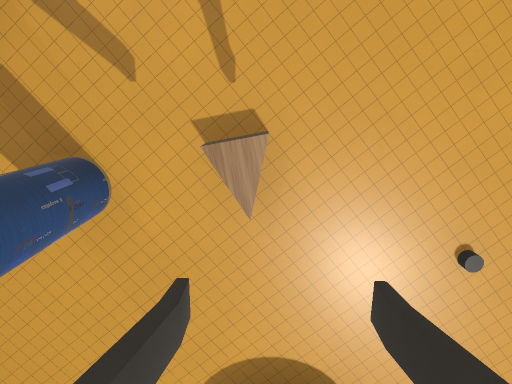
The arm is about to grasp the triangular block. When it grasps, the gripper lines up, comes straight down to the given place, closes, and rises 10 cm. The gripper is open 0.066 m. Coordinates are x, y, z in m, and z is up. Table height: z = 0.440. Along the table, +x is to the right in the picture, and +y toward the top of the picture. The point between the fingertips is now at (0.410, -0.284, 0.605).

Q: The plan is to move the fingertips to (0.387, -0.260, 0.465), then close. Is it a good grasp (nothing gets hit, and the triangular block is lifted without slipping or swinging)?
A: Yes

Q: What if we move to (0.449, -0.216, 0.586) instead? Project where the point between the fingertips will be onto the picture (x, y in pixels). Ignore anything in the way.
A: (388, 106)

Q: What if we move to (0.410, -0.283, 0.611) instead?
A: (281, 307)

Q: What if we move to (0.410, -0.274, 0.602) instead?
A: (280, 272)

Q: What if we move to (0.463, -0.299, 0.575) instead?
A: (392, 294)

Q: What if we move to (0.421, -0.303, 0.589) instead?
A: (304, 318)

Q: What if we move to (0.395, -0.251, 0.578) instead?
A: (242, 194)

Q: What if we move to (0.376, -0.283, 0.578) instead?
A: (201, 264)
